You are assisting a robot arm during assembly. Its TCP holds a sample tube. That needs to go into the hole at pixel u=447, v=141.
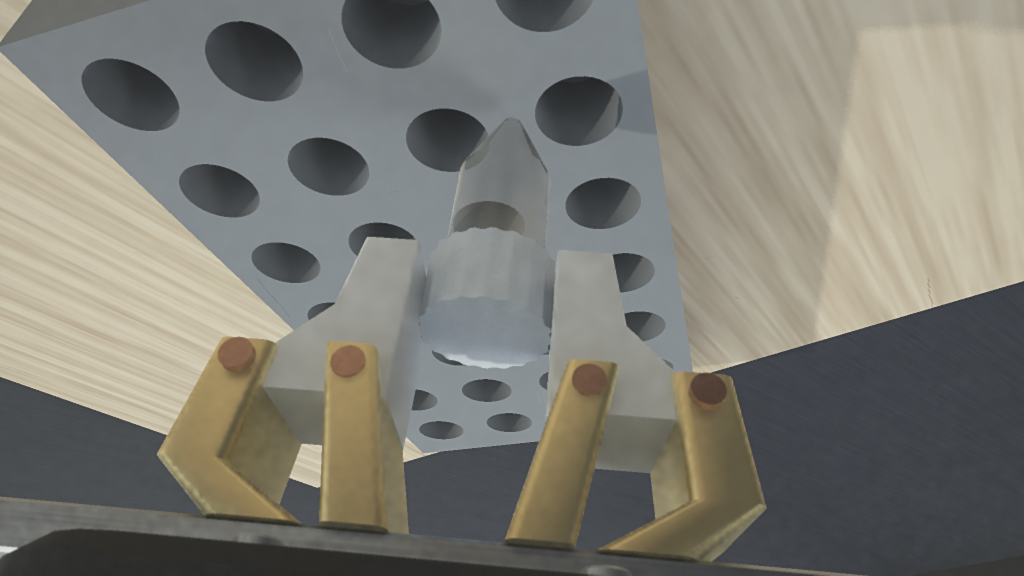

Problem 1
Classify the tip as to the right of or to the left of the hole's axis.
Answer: right
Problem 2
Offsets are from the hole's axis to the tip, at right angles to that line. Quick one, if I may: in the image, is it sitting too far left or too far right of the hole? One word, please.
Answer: right
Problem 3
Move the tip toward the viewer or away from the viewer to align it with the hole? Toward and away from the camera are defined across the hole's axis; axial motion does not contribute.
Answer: away
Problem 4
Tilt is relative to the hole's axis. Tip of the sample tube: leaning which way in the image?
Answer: Right
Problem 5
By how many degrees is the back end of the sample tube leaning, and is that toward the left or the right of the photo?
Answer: 4°, toward the left.
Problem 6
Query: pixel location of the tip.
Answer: [512, 126]
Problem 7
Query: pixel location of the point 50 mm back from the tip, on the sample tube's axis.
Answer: [484, 332]
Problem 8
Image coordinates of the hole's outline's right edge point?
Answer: [489, 144]
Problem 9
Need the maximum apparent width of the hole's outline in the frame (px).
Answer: 84 px
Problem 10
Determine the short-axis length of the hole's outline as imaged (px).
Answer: 63 px
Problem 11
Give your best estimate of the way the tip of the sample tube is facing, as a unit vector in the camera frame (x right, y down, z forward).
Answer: [0.09, -0.81, 0.58]
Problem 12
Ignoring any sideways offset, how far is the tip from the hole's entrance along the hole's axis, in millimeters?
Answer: 5.3 mm
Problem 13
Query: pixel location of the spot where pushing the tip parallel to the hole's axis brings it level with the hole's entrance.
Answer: [512, 109]
